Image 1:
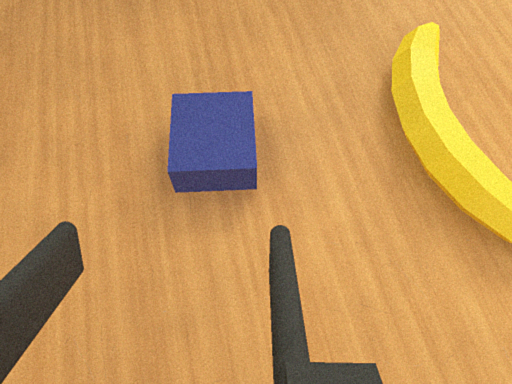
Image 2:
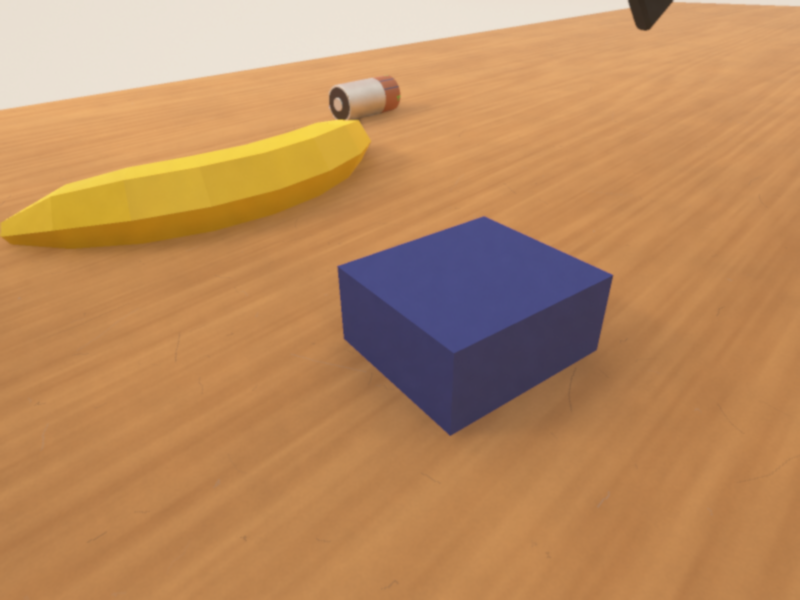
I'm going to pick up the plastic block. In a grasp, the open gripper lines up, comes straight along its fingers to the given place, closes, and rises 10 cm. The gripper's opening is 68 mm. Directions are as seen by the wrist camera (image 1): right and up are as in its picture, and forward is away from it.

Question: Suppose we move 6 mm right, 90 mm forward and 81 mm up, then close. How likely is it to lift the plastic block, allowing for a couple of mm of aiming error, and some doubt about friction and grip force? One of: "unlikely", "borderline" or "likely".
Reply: unlikely
